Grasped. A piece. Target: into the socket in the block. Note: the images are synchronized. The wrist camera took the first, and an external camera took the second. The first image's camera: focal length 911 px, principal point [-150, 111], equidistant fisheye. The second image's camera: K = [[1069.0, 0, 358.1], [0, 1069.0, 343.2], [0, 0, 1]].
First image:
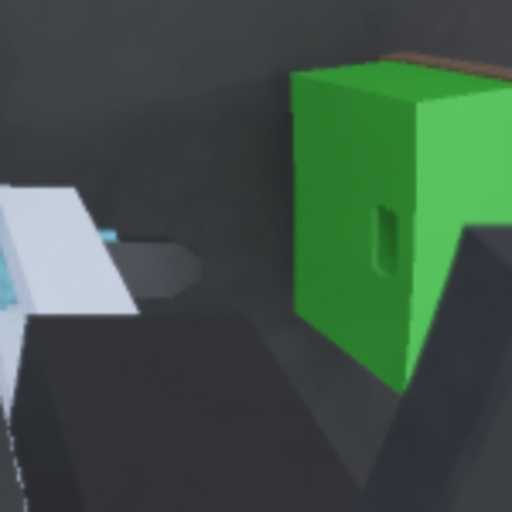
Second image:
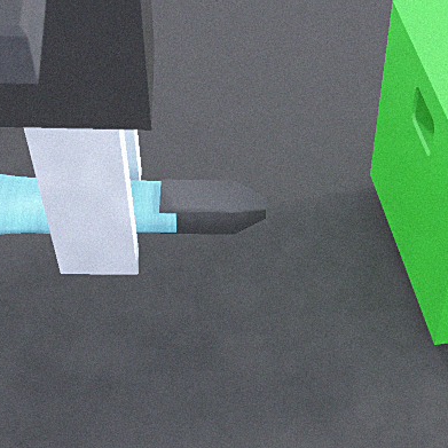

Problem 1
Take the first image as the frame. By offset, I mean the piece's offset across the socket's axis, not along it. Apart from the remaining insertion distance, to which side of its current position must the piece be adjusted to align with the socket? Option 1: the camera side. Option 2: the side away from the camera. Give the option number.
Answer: 1
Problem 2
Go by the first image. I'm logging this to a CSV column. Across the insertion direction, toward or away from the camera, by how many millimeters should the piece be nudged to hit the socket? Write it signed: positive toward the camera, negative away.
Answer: 15
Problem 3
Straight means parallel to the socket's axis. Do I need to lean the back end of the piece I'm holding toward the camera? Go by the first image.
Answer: No.
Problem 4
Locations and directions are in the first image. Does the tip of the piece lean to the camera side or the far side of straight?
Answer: It leans to the far side, by 4°.
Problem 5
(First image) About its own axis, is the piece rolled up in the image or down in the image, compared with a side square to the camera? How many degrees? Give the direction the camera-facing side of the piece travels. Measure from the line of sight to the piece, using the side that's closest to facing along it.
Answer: Unclear from this view: somewhere between 3 degrees up and 25 degrees down. I'd look again from closer, or from another side.
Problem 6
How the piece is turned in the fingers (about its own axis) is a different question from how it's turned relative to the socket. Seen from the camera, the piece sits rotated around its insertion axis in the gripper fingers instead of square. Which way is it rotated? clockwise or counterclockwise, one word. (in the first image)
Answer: counterclockwise
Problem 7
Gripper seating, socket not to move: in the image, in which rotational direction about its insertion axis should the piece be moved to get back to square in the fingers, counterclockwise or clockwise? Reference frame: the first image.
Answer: Clockwise
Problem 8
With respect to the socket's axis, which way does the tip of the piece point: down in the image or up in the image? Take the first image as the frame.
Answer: down
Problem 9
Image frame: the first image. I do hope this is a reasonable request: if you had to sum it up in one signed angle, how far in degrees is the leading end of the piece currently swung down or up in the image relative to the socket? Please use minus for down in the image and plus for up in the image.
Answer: -8°
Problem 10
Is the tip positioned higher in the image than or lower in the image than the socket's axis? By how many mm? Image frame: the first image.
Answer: 2 mm higher
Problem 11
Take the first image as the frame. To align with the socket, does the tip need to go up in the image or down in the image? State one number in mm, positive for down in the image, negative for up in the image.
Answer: 2
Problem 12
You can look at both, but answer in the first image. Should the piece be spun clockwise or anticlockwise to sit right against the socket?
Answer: clockwise
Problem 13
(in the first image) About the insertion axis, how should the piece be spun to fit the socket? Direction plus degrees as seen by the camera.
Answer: CW 8°
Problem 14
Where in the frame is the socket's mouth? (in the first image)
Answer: [385, 242]
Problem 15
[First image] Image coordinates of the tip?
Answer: [198, 267]
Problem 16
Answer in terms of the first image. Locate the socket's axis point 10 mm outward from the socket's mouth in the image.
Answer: [336, 252]
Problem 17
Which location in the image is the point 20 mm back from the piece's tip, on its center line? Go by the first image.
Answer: [92, 267]
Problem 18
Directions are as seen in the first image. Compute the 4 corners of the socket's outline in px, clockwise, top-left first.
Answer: [375, 205], [396, 215], [394, 279], [373, 267]
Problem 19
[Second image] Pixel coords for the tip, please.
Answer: [265, 207]
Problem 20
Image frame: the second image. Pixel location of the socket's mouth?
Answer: [422, 121]
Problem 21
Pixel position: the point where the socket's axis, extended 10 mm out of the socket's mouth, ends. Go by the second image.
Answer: [371, 126]
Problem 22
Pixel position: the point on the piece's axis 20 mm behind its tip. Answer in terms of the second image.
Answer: [158, 206]
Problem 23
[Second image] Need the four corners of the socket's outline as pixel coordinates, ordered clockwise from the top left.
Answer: [416, 86], [434, 125], [428, 155], [412, 117]
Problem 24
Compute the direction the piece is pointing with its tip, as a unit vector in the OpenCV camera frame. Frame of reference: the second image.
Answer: [0.99, 0.00, 0.13]
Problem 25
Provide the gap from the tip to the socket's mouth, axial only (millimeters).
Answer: 30
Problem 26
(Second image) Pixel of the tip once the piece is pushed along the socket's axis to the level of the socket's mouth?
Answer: [418, 191]
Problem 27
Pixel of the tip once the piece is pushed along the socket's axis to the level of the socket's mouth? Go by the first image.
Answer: [345, 240]
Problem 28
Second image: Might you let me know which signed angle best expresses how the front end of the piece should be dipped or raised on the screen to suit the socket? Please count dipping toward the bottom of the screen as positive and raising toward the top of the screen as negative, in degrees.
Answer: -7°
